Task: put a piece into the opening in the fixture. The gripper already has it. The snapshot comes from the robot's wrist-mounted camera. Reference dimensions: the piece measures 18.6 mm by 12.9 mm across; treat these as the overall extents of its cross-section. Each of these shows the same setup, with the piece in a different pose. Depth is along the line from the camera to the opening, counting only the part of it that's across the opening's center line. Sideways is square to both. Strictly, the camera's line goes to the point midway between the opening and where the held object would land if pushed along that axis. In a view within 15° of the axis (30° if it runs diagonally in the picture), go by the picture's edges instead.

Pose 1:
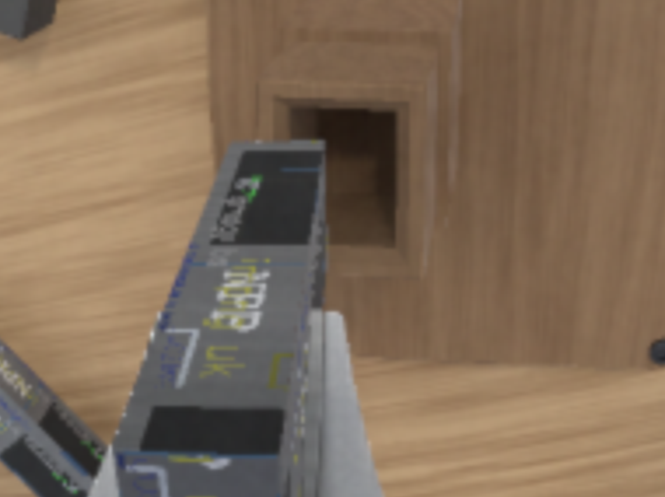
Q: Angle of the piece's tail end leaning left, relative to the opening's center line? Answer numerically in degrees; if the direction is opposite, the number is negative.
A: -6.4
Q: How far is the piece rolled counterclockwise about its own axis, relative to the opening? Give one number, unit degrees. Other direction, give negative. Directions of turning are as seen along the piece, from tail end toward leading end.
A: 0.0
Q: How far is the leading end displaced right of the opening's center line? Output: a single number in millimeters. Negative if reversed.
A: -6.5
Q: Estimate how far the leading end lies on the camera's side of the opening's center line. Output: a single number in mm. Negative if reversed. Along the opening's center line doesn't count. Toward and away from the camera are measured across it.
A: -6.0
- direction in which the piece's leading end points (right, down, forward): [0.00, -0.34, 0.94]

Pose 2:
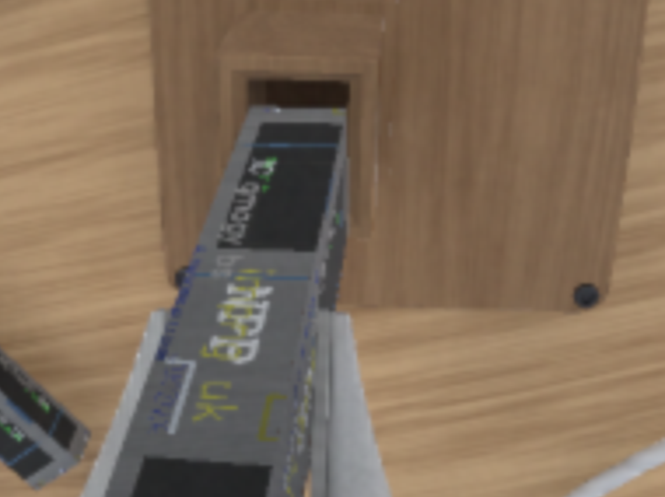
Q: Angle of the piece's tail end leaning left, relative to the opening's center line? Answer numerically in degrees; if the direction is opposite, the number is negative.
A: 0.8
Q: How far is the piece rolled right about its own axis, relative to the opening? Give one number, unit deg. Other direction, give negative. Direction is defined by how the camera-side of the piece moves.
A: -1.8
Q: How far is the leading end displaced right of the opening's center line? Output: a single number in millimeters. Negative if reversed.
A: 1.3
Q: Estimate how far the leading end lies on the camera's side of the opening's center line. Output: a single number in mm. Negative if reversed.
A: 2.2
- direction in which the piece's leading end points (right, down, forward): [0.07, -0.48, 0.88]

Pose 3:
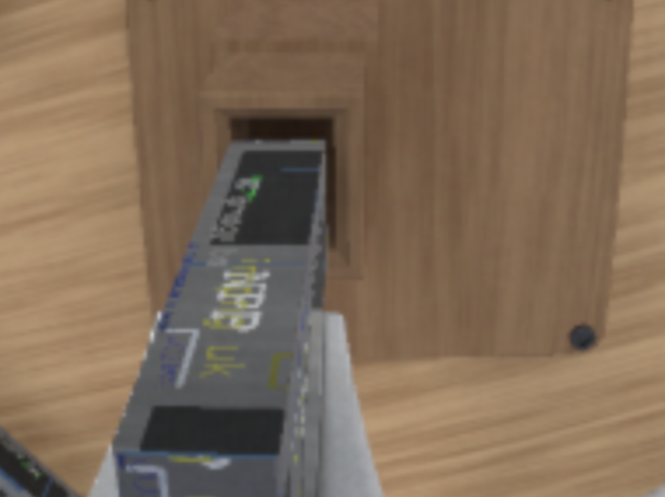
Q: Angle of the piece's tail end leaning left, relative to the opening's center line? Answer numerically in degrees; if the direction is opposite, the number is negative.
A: 0.0
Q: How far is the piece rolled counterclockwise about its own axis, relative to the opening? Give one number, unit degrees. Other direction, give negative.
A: 0.0
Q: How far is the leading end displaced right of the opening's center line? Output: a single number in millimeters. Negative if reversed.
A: 0.0
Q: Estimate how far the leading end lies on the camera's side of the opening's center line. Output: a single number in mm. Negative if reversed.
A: 0.0
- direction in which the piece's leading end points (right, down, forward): [0.00, -0.34, 0.94]
